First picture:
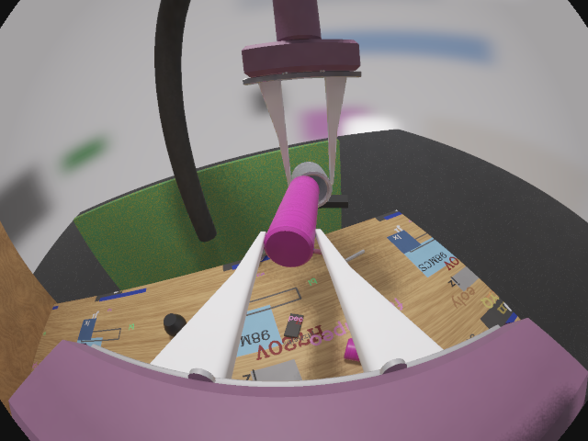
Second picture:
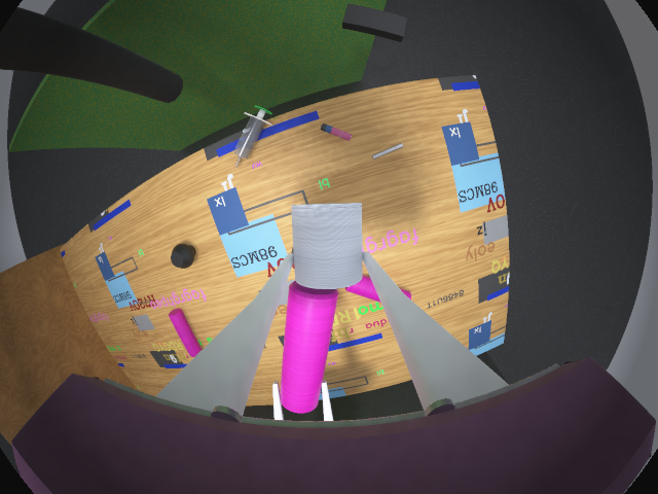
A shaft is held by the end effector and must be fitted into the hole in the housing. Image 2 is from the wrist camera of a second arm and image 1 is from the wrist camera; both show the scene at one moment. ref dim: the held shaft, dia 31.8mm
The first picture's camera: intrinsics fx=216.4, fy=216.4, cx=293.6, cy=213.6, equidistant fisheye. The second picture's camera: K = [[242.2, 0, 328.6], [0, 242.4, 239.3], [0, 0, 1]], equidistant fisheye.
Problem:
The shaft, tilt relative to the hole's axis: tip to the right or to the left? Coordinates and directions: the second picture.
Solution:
Right
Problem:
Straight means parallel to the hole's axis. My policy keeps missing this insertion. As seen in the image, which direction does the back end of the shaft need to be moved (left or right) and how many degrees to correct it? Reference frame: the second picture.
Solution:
Right, 10 degrees
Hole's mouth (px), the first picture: (312, 190)
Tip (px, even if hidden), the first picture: (304, 189)
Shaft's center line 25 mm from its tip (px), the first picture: (301, 198)
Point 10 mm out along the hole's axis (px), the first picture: (313, 193)
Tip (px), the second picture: (314, 286)
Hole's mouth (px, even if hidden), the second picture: (328, 277)
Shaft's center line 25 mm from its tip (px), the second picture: (309, 320)
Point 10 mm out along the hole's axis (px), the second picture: (329, 292)
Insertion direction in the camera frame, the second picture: [-0.03, -0.99, -0.16]
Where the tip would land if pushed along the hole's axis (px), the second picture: (314, 279)
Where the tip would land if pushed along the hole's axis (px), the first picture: (303, 188)
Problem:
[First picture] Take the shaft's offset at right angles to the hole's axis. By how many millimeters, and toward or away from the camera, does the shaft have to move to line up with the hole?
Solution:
5 mm away from the camera.
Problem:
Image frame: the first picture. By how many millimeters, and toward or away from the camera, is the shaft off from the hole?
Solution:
5 mm toward the camera.
